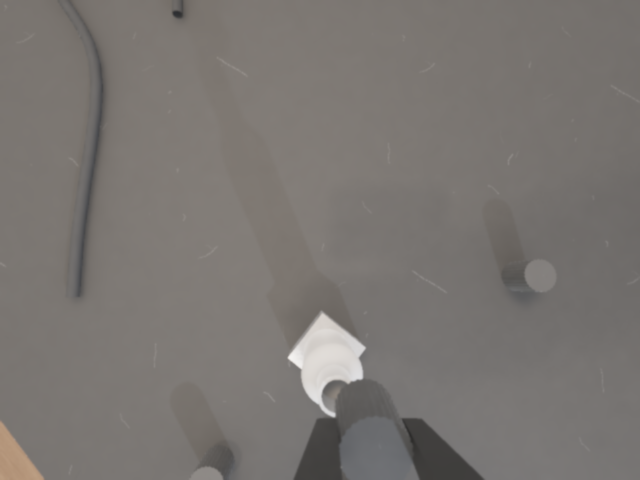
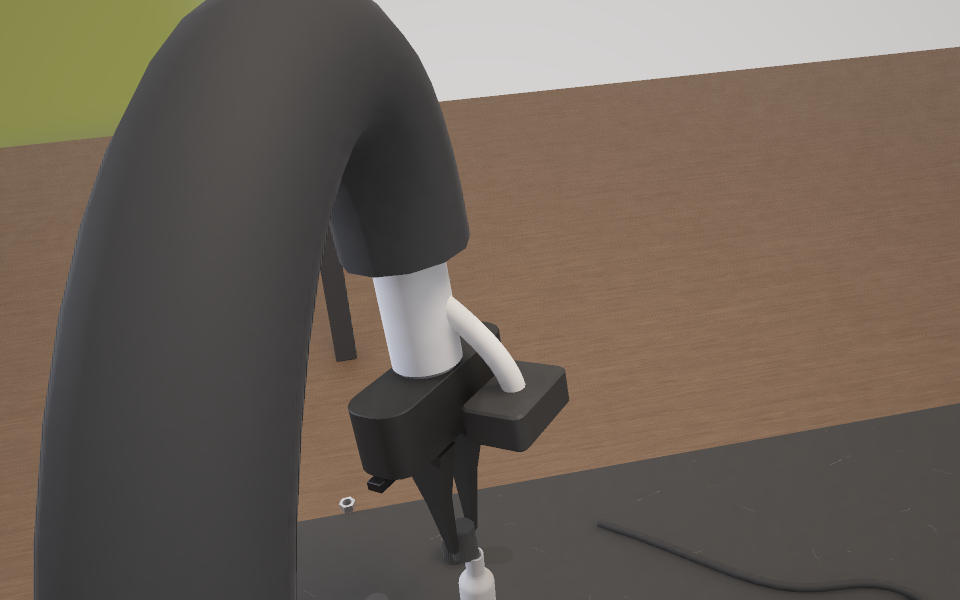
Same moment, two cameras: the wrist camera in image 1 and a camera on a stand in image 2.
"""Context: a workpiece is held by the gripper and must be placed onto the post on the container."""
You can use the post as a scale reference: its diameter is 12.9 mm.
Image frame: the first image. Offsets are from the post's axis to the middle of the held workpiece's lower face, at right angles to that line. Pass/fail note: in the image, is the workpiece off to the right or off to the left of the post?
Off to the right
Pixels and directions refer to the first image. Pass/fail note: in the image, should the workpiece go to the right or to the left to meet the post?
To the left
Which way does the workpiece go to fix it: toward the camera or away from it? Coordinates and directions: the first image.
Toward the camera, 3.7 mm.
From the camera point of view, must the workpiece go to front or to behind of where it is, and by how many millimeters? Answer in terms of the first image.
To front, 3.7 mm
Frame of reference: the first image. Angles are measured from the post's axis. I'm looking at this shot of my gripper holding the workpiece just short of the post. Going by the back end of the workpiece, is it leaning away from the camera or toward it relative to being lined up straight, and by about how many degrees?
Away from the camera, 6.0°
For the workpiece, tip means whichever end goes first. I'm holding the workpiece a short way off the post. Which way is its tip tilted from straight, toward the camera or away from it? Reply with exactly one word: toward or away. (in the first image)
toward
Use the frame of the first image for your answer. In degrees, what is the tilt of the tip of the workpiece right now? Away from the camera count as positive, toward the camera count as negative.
-6.0°
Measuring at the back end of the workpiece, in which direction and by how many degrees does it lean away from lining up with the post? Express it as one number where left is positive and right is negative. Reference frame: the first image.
+3.7°
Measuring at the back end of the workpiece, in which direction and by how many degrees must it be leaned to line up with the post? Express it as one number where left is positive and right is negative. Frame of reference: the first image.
-3.7°
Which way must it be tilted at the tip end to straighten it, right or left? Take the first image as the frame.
left
